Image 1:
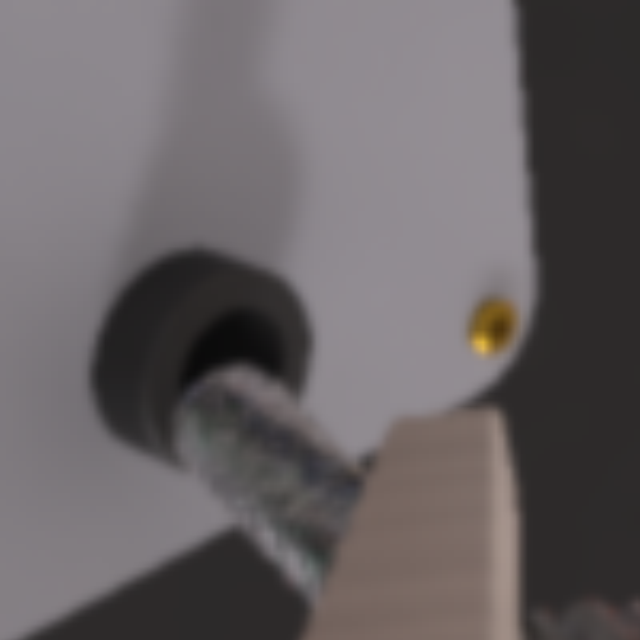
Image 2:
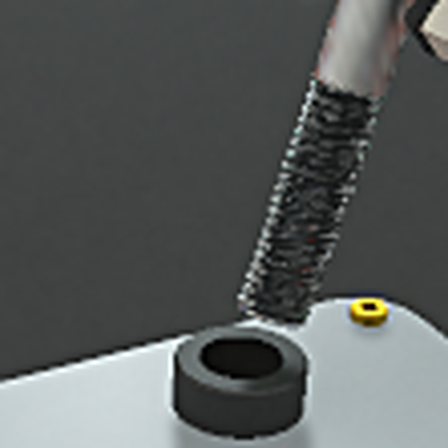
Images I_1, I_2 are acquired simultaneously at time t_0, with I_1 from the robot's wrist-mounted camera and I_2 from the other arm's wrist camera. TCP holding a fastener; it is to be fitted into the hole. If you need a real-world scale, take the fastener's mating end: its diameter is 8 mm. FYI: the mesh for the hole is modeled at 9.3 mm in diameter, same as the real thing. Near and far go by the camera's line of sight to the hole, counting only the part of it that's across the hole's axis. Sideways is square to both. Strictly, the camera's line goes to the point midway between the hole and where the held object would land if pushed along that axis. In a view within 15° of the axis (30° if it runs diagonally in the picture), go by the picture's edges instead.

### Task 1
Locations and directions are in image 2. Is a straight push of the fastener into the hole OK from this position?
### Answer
Not yet. Swing the fastener's tail end 13 degrees left and 11 degrees to the near side, pivoting on its tip. Shift the fastener 3 mm left and 3 mm to the near side. Then guide it straight in.
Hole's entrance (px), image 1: (233, 372)
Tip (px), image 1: (228, 419)
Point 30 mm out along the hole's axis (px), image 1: (548, 501)
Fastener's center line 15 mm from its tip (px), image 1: (321, 519)
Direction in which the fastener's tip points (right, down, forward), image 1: [-0.56, -0.31, 0.77]
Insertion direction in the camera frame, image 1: [-0.78, -0.19, 0.59]
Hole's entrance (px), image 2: (241, 357)
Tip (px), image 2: (272, 314)
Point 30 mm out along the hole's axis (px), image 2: (260, 101)
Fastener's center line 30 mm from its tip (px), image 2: (361, 48)
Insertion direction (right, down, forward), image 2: [0.02, 0.83, 0.56]
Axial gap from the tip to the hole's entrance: 4 mm
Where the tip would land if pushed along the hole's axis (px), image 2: (269, 347)
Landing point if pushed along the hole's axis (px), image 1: (188, 402)
